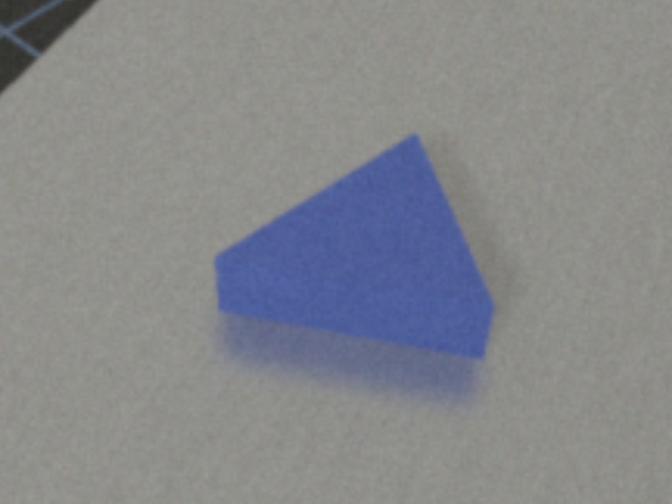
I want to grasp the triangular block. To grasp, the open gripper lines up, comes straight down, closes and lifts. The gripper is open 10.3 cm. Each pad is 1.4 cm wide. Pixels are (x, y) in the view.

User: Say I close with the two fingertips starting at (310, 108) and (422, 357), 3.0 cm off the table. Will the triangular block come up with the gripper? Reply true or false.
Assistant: false
